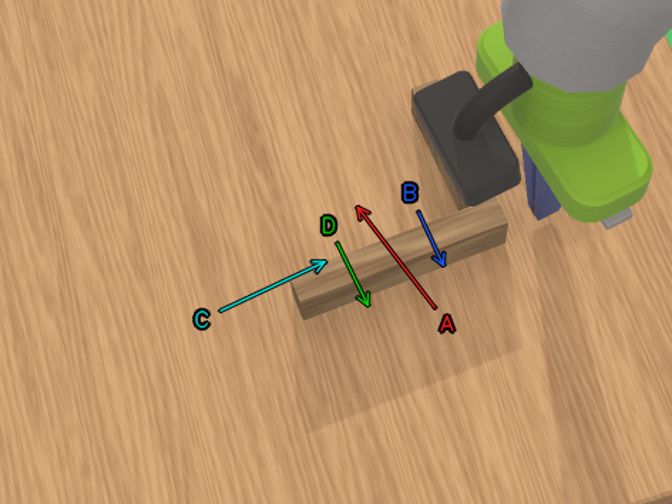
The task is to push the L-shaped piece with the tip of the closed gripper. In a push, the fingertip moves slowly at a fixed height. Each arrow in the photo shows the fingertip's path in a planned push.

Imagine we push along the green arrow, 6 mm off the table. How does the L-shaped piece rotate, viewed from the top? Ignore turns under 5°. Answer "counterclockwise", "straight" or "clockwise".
counterclockwise
